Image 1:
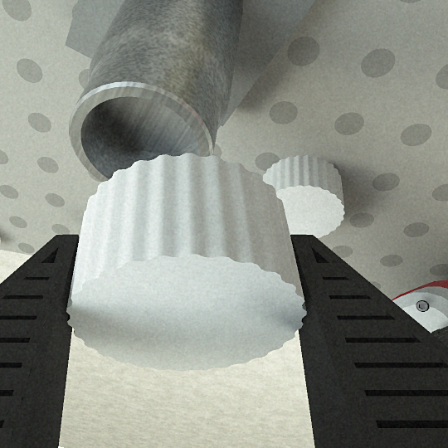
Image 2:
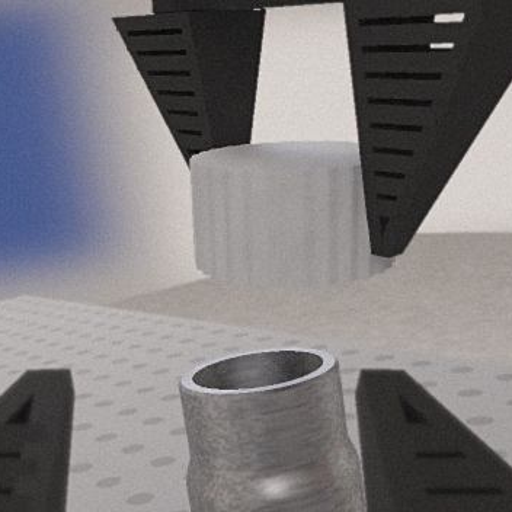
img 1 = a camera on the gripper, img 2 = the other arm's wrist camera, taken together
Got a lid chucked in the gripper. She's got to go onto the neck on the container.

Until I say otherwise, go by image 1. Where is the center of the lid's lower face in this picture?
(184, 230)
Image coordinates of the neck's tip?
(139, 149)
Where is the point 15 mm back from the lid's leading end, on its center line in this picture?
(185, 286)
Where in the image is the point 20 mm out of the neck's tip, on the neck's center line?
(121, 201)
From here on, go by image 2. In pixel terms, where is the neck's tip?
(257, 369)
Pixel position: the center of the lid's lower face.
(293, 259)
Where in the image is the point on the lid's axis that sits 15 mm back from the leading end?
(293, 193)
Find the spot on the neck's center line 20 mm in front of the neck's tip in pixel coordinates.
(245, 290)
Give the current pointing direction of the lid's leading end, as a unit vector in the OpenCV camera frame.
[0.05, 0.94, 0.35]
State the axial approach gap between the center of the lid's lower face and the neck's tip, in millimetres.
27
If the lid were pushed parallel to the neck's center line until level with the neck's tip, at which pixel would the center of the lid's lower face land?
(308, 374)
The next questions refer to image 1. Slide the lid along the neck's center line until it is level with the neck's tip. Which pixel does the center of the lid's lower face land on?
(199, 151)
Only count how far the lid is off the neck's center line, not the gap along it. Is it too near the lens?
Yes
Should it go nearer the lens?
No
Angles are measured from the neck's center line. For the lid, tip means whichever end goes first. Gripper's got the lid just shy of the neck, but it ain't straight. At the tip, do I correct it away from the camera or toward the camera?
Toward
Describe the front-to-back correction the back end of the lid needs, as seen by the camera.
Leaning away from the camera
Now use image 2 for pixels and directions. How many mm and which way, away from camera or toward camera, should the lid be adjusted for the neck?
11 mm away from the camera.
